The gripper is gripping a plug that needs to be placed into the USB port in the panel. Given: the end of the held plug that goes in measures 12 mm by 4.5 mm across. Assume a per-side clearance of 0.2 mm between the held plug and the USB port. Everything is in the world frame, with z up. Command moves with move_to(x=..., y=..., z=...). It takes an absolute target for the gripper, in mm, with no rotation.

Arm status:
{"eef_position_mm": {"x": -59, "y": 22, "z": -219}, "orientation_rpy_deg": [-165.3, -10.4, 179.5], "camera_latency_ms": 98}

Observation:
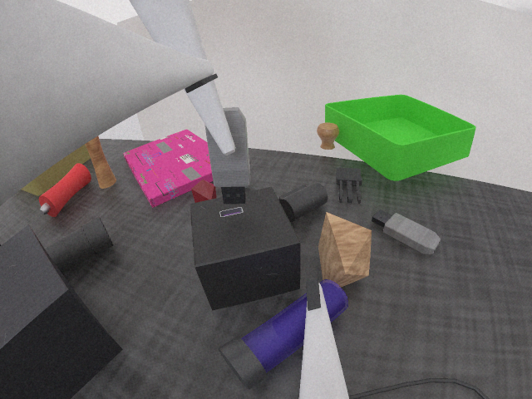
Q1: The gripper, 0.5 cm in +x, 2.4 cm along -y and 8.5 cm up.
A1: move_to(x=-54, y=-2, z=-134)
